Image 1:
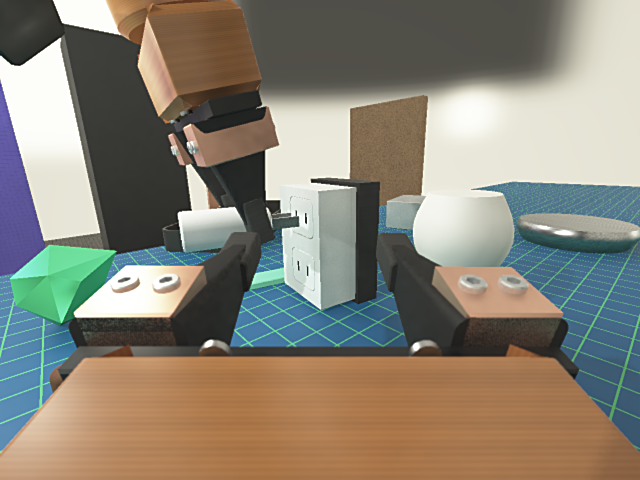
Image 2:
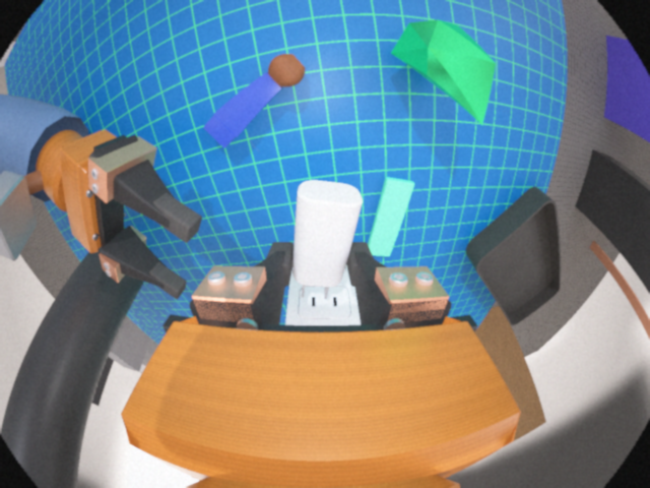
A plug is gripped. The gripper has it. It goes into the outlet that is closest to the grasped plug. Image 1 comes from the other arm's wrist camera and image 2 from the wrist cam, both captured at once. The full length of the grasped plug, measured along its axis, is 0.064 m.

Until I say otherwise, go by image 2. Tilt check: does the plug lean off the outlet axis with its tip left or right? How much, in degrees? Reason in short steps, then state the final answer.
Tip at [314, 294]
50 mm back along its center line: [325, 220]
If it were straight, that would be at [313, 219]
The difference has a component of 12.3 px right
At about 2.38 px/mm, that's 12.3 / 2.38 = 5.2 mm
Its back end leans asin(5.2 / 50) = 6° that way, so its tip points left
Answer: Left, 6 deg
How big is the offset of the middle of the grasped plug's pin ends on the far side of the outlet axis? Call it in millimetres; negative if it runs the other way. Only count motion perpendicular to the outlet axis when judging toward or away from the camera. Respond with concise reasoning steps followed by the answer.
Image 2: tip at [314, 294], outlet at [324, 301]
Image 1: tip at [295, 219], outlet at [301, 217]
Let g be the gap along the axis, d the offset away from image 2's camera, and s the offset to the right in image 2
s ≈ -6.1 mm
In image 2 it looks 3.7 mm out along the axis: 0.6 g + 0.8 d + 0.03 s = 3.7
In image 1 it looks 3.6 mm out along the axis: 0.89 g + 0.11 d + 0.45 s = 3.6
Solving: g = 7.2 mm, d = -0.5 mm
Answer: -0.5
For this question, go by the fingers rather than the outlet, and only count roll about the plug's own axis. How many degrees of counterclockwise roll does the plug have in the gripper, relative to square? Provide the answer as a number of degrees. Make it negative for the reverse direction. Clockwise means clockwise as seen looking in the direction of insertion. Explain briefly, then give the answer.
Across its tip, its midline runs from [301, 293] to [326, 295]
Square in the fingers, that would run from [301, 293] to [326, 295]
So it's rolled about 0°
Answer: 0
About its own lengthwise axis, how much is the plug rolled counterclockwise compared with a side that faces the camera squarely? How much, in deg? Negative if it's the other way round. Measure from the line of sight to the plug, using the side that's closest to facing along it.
+6
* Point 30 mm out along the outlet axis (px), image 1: [255, 223]
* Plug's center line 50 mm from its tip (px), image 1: [208, 228]
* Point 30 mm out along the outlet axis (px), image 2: [326, 265]
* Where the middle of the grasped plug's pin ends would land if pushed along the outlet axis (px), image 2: [314, 302]
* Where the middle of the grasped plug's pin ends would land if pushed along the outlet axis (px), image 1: [305, 217]
